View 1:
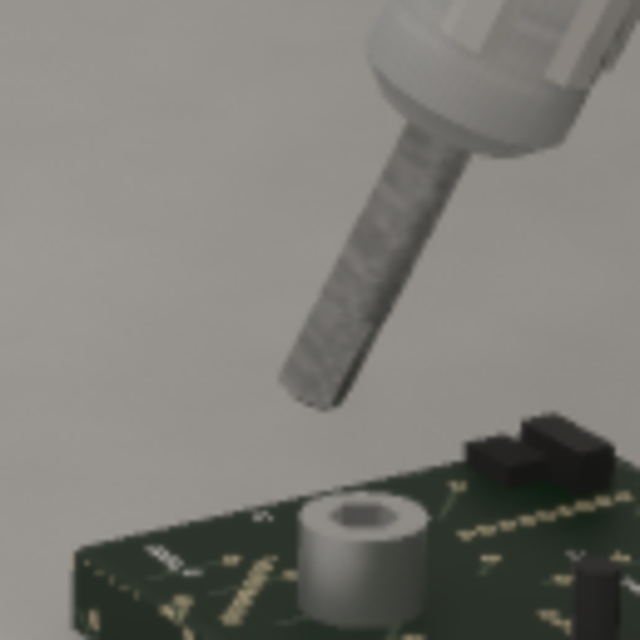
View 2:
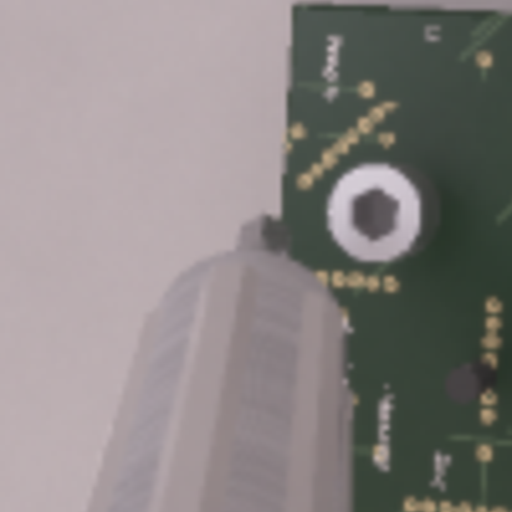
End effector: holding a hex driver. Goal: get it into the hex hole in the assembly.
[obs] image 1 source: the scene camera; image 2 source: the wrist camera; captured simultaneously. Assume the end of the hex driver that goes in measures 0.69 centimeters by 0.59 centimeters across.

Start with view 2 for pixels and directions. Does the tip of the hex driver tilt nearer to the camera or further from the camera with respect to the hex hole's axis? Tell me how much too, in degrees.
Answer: further, 16.1°
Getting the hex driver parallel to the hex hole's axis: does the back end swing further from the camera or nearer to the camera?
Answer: further
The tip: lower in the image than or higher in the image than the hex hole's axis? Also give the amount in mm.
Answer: lower, 1.1 mm
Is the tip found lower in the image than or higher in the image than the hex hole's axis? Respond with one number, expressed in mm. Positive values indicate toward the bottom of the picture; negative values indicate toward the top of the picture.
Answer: +1.1
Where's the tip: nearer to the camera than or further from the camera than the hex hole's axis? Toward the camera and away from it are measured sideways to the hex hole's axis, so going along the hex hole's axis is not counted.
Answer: further
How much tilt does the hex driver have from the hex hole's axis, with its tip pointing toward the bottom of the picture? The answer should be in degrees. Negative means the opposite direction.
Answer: -18.2
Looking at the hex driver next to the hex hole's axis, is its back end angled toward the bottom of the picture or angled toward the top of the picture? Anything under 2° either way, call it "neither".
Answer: down
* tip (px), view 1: (308, 394)
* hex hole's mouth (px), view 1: (363, 516)
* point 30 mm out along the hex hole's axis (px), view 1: (372, 224)
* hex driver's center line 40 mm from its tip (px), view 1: (495, 30)
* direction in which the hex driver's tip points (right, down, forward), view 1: [-0.39, 0.79, 0.48]
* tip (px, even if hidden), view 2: (265, 238)
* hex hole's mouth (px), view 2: (374, 213)
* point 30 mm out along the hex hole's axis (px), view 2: (291, 225)
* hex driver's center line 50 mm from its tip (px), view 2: (238, 404)
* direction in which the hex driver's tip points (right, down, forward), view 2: [-0.02, -0.23, 0.97]
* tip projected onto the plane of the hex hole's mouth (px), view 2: (308, 231)
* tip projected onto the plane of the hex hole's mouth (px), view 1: (304, 544)
